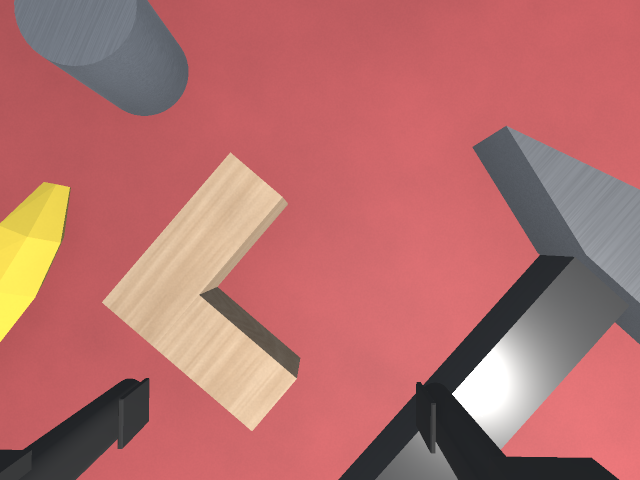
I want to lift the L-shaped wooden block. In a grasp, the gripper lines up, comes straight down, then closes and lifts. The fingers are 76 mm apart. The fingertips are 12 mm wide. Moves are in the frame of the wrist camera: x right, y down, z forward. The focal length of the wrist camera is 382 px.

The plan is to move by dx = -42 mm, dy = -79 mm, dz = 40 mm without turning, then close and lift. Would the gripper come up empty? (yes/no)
yes
